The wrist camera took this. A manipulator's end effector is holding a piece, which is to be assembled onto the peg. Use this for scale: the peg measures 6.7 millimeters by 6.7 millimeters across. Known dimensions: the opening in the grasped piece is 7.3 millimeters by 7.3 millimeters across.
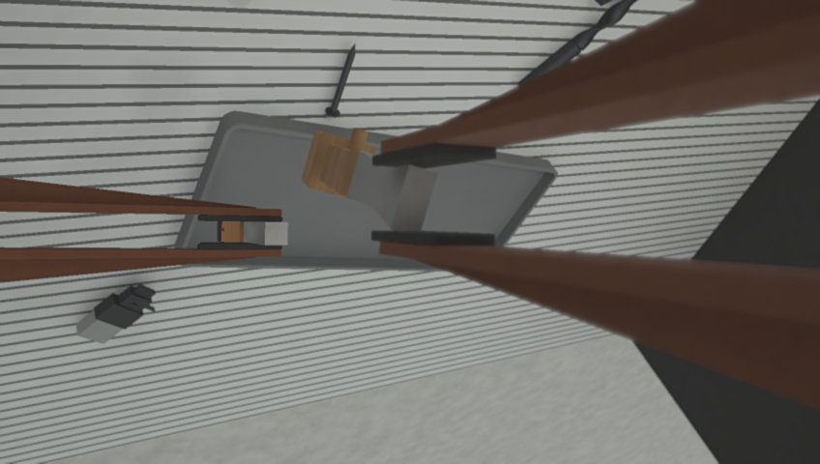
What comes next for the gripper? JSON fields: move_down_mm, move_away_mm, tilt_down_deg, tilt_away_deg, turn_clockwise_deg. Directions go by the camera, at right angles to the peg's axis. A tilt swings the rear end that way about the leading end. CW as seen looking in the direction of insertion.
{"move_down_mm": 19.3, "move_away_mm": -17.8, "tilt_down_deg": -8, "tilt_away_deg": 10, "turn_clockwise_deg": -13}

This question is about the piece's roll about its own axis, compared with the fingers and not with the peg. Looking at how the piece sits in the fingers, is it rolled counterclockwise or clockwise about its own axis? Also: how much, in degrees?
14° clockwise
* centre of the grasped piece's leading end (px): (333, 163)
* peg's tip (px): (276, 233)
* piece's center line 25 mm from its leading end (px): (348, 170)
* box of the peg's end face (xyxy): [265, 222, 287, 245]
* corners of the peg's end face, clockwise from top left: (265, 222), (287, 222), (287, 245), (265, 245)
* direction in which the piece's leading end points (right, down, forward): [-0.27, -0.16, 0.95]
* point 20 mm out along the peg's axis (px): (295, 235)
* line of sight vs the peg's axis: 14°

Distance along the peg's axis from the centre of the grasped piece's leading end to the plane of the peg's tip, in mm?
Hard to tell when looking along the axis: probably 0 to 21 mm. A side view would help.
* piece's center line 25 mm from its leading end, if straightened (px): (364, 156)
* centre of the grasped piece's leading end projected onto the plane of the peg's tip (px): (328, 164)
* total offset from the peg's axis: 26.2 mm
